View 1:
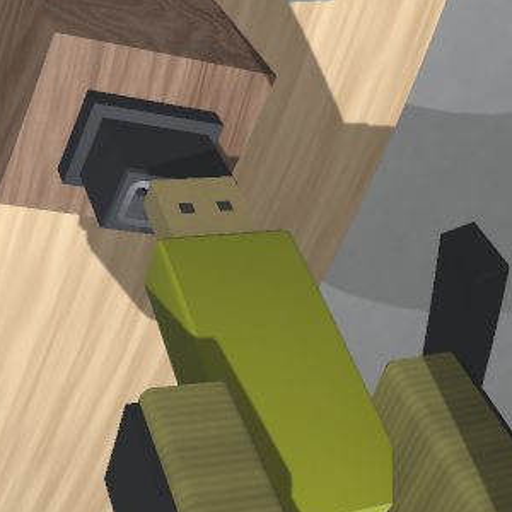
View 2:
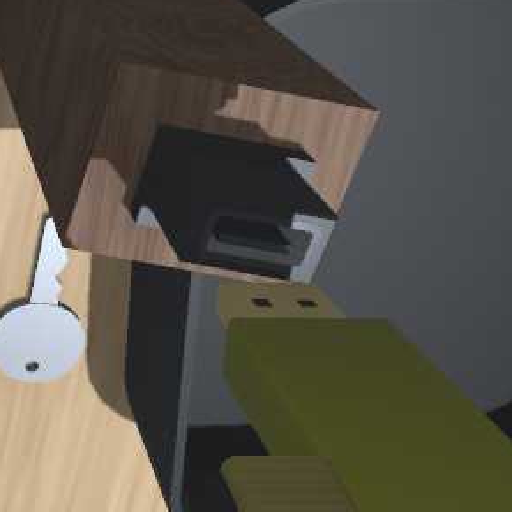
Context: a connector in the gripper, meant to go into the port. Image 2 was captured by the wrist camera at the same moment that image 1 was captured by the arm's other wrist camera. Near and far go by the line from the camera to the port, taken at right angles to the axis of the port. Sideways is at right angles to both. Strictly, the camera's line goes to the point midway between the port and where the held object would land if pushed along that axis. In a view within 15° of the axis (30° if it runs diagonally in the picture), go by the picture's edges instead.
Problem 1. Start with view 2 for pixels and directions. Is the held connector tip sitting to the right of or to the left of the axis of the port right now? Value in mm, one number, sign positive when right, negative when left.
-3.5
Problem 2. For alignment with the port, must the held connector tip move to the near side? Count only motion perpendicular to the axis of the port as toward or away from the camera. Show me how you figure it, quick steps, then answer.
View 2: tip at [264, 298], port at [259, 241]
View 1: tip at [188, 190], port at [170, 207]
Let g be the gap along the axis, d the offset away from view 2's camera, and s the offset to the right in view 2
s ≈ -3.5 mm
In view 2 it looks 6.1 mm out along the axis: 0.59 g + 0.81 d + 0.02 s = 6.1
In view 1 it looks -1.0 mm out along the axis: 0.68 g - 0.74 d + 0.06 s = -1.0
Solving: g = 4.0 mm, d = 4.7 mm
=> Yes
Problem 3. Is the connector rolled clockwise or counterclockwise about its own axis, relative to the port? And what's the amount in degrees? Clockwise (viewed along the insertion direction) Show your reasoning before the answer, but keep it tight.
Across its tip, its midline runs from [216, 297] to [312, 298]
Matched to the port, that would run from [218, 289] to [310, 307]
So it's rolled about 11° counterclockwise
=> 11° counterclockwise
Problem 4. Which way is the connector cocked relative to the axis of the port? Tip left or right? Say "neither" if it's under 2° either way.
Left
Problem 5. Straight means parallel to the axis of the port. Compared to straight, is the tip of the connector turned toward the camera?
No
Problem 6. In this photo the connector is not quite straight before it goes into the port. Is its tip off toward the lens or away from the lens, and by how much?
Away from the lens, 5°
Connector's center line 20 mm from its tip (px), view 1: [237, 304]
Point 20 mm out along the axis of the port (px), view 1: [217, 305]
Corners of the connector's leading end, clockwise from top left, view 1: [149, 179], [233, 175], [224, 200], [142, 205]
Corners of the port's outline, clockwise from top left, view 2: [218, 214], [314, 232], [300, 267], [205, 250]
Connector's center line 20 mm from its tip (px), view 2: [335, 386]
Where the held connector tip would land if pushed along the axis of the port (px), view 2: [253, 280]
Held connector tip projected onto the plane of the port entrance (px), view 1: [179, 172]
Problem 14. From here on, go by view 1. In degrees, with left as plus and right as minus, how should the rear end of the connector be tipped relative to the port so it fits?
-3°
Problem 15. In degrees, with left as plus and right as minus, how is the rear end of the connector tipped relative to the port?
+3°
